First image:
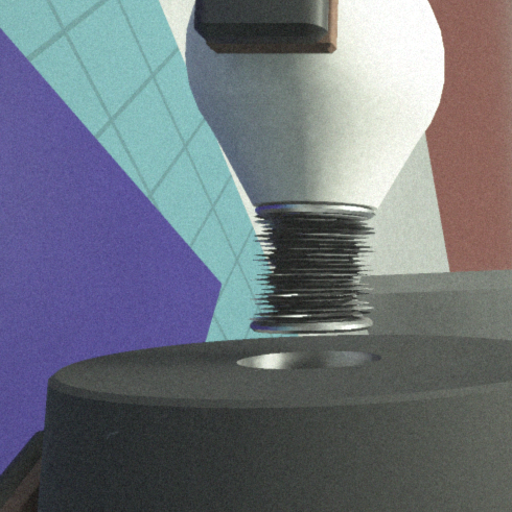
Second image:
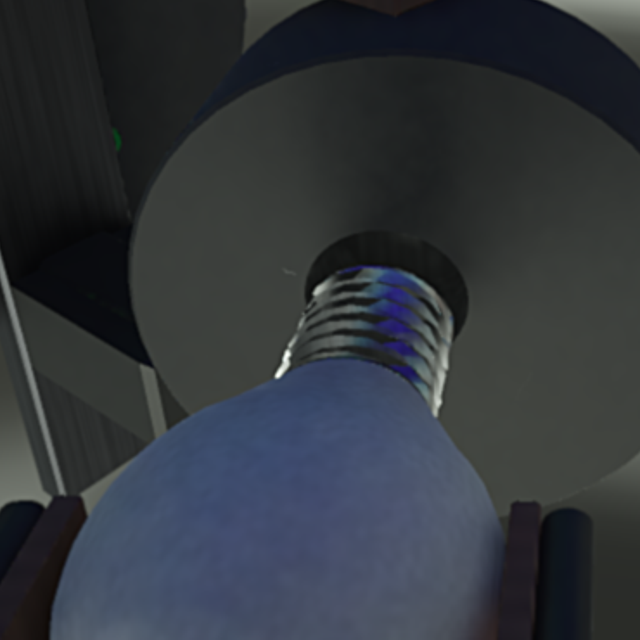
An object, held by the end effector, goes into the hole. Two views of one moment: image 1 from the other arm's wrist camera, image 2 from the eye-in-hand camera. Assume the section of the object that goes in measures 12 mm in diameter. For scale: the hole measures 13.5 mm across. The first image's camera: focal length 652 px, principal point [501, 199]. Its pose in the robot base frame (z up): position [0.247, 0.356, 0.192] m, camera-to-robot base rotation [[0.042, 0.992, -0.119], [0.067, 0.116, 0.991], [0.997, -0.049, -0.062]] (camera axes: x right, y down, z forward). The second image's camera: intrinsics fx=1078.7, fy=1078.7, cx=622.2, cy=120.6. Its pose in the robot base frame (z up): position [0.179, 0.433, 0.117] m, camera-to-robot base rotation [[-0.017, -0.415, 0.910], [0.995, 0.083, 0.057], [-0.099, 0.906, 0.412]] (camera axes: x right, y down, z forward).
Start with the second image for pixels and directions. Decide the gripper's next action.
It's lined up and straight, so push it straight in.

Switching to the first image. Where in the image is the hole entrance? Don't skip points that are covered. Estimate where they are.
[311, 359]

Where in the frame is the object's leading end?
[312, 329]

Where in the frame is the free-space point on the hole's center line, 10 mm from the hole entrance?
[315, 256]

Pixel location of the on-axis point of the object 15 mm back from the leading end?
[317, 177]

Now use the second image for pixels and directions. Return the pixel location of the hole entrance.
[387, 299]

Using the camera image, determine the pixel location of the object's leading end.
[380, 321]

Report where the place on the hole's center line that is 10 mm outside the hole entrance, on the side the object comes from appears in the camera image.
[362, 379]

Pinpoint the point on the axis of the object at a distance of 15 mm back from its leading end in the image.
[339, 457]

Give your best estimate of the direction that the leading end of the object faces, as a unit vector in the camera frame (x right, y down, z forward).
[-0.01, -0.45, 0.89]

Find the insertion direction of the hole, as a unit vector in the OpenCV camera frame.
[-0.01, -0.45, 0.89]

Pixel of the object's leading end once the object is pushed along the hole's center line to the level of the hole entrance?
[387, 299]

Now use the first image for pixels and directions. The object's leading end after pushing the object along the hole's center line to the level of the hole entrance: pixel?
[311, 359]
